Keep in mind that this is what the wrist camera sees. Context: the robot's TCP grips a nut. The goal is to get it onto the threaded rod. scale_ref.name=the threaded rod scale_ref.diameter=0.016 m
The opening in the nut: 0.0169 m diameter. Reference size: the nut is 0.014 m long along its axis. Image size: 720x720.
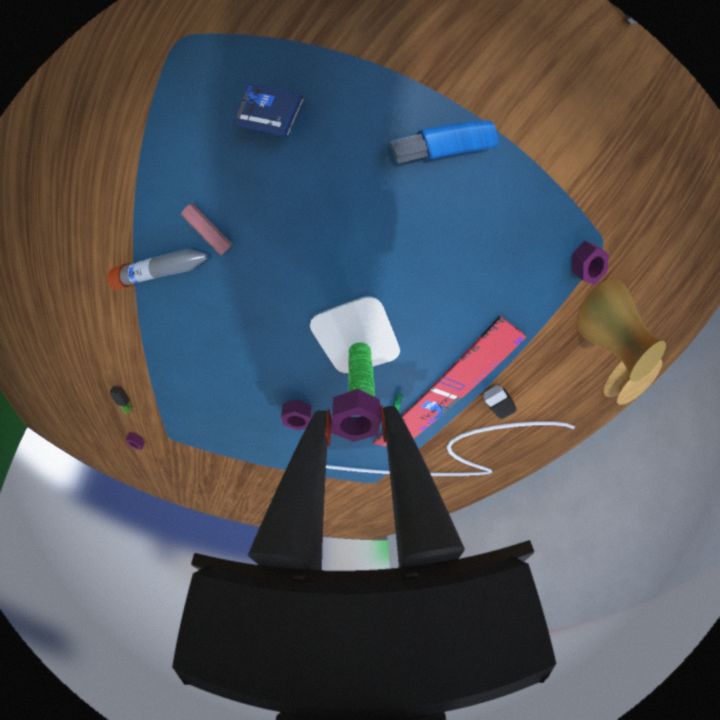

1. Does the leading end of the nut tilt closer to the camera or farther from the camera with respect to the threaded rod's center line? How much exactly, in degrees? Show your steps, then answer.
Leading end at [355, 407]
10 mm back along its center line: [355, 420]
If it were straight, that would be at [355, 421]
The difference has a component of 1.1 px closer to the camera
At about 1.02 px/mm, that's 1.1 / 1.02 = 1.1 mm
Its back end leans asin(1.1 / 10) = 6° that way, so its leading end points farther from the camera
Final answer: Farther, 6°

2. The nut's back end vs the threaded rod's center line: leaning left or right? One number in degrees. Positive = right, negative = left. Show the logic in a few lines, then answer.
Leading end at [355, 407]
10 mm back along its center line: [355, 420]
If it were straight, that would be at [355, 421]
The difference has a component of 0.1 px right
At about 1.85 px/mm, that's 0.1 / 1.85 = 0.1 mm
Its back end leans asin(0.1 / 10) = 1° that way, so its leading end points left
Final answer: 1

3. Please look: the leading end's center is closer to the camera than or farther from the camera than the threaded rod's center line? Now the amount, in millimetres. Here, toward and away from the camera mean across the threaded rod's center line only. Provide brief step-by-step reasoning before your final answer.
Leading end at [355, 407], threaded rod at [361, 394]
Gap along the axis ≈ 9.7 mm
Pushed straight on, it lands at [354, 394]
Its miss has a component of 1.0 px closer to the camera
Scale that way ≈ 1.07 px/mm
Offset = 1.0 / 1.07 = 0.9 mm
Final answer: Closer, 0.9 mm

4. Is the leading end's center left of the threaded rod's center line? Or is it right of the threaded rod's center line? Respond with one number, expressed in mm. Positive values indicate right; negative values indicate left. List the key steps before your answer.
Leading end at [355, 407], threaded rod at [361, 394]
Gap along the axis ≈ 9.7 mm
Pushed straight on, it lands at [354, 394]
Its miss has a component of 6.9 px left
Scale that way ≈ 1.7 px/mm
Offset = 6.9 / 1.7 = 4.1 mm
Final answer: -4.1
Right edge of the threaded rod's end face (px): [374, 394]
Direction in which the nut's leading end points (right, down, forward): [-0.04, -0.61, 0.79]
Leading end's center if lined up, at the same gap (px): [362, 407]
